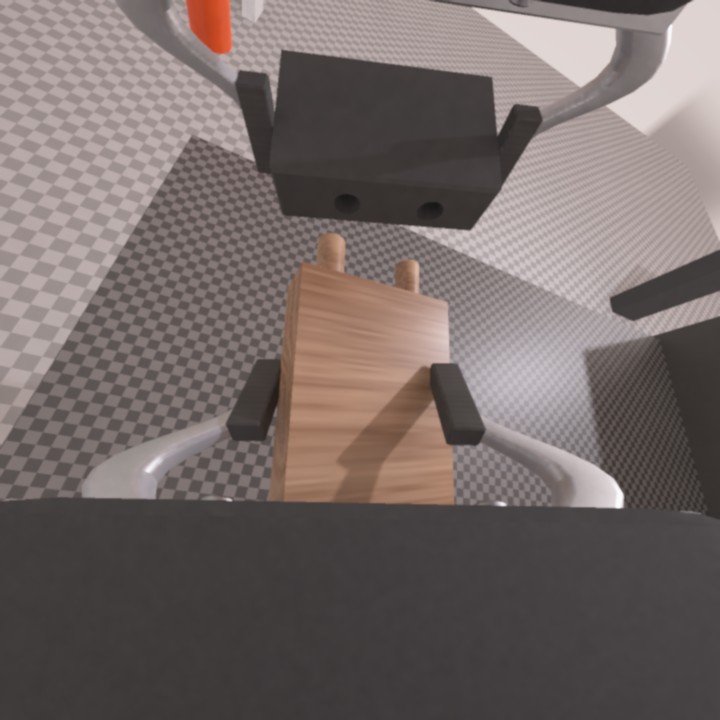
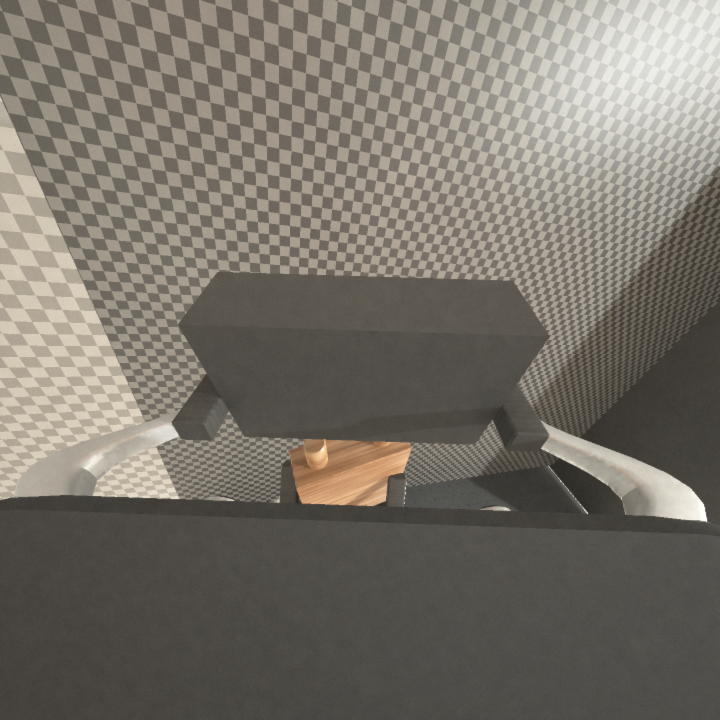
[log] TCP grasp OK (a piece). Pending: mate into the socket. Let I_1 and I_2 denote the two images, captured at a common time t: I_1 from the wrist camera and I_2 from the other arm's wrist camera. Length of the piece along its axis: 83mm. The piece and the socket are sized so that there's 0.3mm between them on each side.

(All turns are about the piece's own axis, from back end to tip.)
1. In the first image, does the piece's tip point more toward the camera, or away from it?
away
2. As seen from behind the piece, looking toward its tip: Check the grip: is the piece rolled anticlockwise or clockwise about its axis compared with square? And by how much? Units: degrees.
clockwise, 26°
